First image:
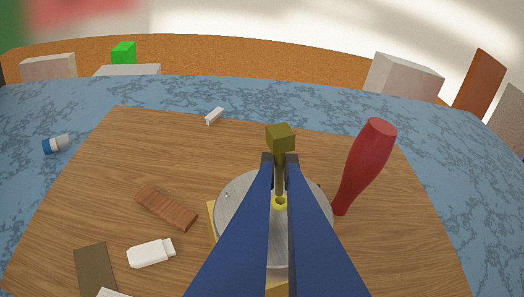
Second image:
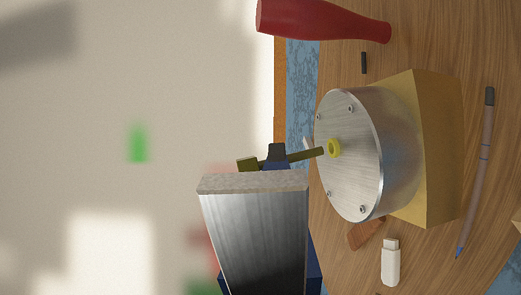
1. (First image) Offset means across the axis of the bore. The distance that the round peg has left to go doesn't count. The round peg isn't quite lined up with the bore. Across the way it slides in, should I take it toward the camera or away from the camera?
toward

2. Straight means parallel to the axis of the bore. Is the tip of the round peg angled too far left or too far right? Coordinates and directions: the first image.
Too far right

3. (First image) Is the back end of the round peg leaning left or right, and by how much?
Left, 4°

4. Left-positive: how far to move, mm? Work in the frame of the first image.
-1.8 mm

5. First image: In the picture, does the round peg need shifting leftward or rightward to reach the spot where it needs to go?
It needs shifting rightward.
